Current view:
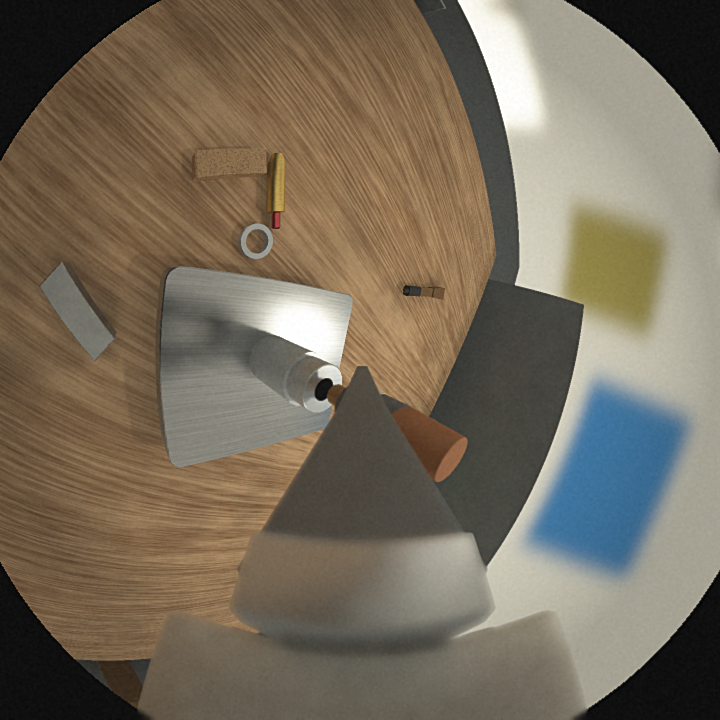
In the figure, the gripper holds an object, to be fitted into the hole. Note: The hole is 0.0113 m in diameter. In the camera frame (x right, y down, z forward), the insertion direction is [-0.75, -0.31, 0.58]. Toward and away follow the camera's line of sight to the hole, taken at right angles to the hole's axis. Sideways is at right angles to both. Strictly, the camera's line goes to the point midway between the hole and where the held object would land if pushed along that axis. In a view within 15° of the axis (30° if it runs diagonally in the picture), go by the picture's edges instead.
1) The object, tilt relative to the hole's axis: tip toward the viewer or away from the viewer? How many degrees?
away, 6.9 degrees
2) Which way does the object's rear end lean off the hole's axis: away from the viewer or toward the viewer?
toward
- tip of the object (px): x=335, y=393
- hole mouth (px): x=324, y=389
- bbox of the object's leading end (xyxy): [327, 384, 343, 403]
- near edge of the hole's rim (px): x=317, y=385
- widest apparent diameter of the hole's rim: 24 px
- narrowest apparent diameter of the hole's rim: 16 px
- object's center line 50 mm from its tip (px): x=425, y=445
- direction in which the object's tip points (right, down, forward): [-0.68, -0.28, 0.68]
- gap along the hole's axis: 5.4 mm
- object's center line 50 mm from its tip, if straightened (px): x=431, y=444
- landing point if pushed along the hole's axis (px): x=327, y=389
